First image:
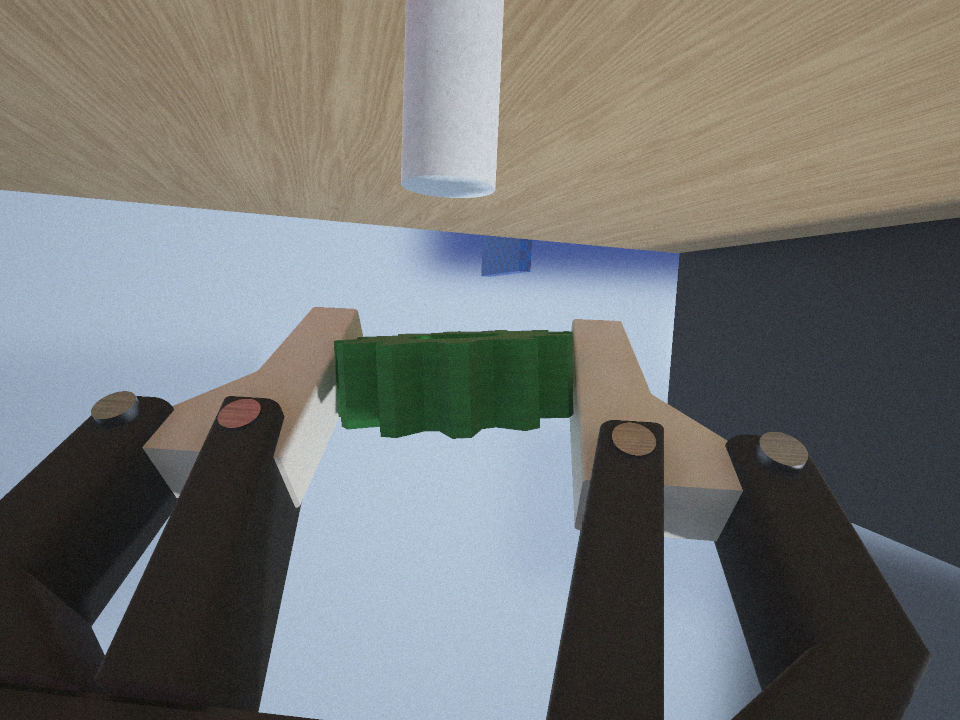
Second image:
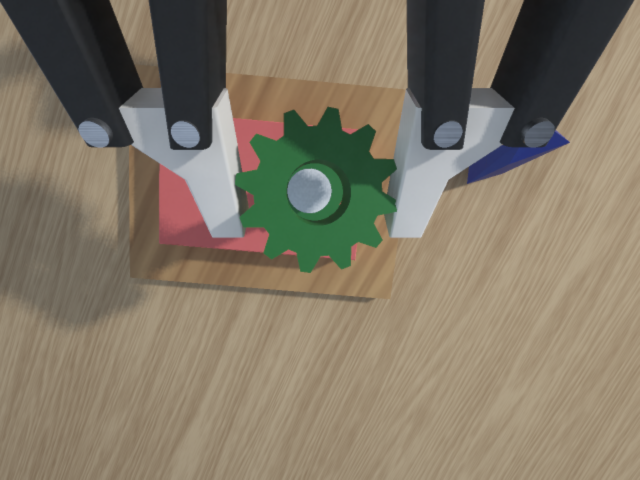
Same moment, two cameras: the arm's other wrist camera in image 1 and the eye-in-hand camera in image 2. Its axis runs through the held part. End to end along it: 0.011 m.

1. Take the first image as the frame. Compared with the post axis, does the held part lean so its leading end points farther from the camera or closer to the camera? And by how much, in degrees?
Farther, 1°
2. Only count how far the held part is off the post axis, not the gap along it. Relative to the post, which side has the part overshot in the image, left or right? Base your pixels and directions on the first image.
Right
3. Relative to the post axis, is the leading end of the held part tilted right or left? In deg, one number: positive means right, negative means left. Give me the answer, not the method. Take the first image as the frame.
-5
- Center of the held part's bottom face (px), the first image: (455, 335)
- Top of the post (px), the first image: (448, 187)
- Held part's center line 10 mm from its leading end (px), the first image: (457, 404)
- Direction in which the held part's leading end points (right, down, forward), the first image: [-0.04, -1.00, -0.09]
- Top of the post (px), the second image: (309, 191)
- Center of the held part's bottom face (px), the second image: (314, 192)
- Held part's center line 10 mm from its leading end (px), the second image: (318, 193)
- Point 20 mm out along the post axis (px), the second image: (307, 192)
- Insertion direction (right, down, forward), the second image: [0.00, -0.17, 0.99]
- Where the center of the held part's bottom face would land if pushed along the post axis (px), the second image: (315, 191)
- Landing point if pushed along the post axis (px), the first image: (460, 187)
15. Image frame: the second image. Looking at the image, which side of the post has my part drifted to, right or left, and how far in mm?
Right, 1.8 mm
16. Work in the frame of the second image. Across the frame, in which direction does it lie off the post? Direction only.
right
